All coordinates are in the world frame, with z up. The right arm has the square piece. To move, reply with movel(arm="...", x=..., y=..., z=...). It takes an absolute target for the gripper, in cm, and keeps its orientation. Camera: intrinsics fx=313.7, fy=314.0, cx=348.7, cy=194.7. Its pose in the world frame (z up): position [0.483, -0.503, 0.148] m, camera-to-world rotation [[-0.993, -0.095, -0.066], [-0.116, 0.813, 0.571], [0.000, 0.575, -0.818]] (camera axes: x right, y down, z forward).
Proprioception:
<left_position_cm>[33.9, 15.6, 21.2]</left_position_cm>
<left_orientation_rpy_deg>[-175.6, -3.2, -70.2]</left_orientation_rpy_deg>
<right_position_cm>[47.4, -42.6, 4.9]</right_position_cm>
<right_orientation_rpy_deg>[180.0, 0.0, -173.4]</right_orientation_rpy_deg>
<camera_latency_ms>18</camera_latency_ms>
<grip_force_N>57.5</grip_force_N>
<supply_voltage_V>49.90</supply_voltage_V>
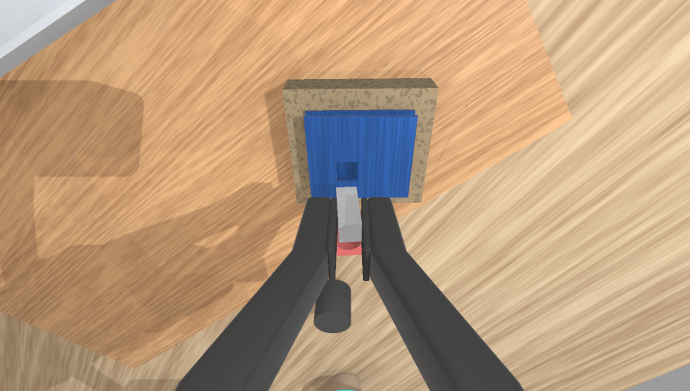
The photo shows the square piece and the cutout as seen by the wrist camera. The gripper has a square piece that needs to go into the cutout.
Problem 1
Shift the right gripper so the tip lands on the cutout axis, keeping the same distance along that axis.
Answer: movel(arm="right", x=47.4, y=-43.1, z=4.9)
